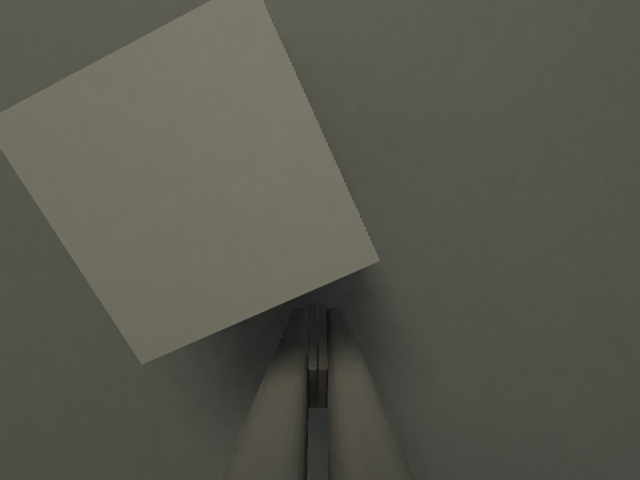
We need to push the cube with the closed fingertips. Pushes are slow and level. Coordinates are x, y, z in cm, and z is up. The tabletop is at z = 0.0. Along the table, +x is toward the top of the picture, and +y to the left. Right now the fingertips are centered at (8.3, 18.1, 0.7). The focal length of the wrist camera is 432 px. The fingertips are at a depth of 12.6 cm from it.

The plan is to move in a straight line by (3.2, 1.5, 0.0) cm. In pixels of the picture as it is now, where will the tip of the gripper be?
(263, 221)

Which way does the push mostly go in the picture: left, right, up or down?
up

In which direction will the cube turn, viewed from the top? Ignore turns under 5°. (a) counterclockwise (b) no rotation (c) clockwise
b

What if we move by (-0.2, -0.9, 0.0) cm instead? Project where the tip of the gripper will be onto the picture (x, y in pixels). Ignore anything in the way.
(347, 332)

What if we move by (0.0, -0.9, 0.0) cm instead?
(347, 326)
